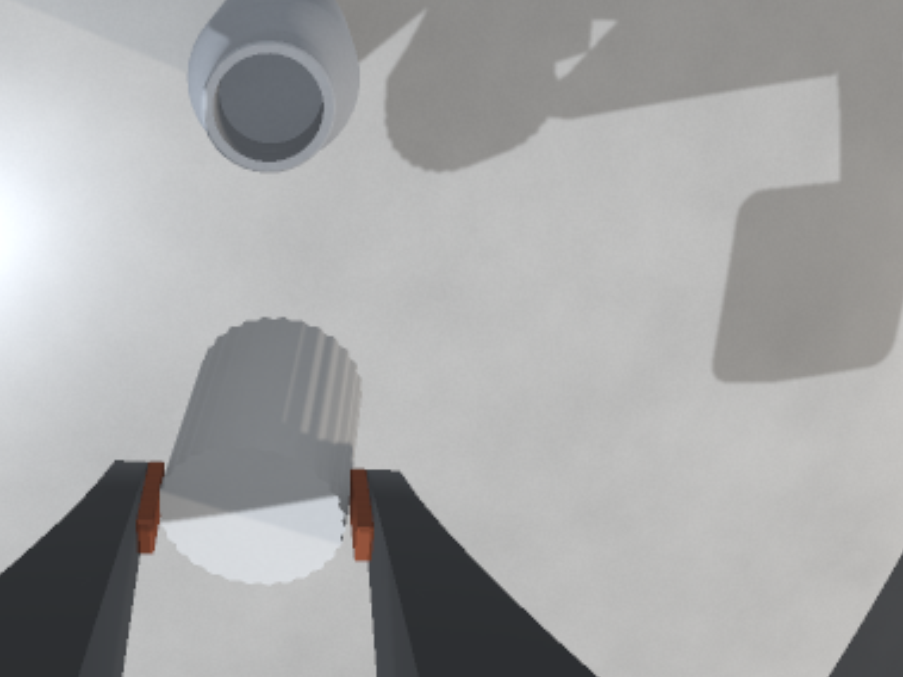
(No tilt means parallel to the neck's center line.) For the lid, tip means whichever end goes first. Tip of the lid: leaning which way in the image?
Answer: Right
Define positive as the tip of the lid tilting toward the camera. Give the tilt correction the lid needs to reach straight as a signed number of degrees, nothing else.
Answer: -11.6
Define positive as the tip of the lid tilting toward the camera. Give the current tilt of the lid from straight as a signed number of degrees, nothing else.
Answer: 11.6
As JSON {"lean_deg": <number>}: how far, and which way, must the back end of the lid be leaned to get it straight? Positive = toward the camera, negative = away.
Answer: {"lean_deg": 11.6}
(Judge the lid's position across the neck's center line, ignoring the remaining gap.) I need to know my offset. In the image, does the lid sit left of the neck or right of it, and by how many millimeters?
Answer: Right of it, 6 mm
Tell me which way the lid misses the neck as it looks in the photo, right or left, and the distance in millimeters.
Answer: Right, 6 millimeters
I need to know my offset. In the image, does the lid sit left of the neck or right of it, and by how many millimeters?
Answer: Right of it, 6 mm
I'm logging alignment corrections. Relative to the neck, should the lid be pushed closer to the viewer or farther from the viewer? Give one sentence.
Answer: It should be pushed closer to the viewer.
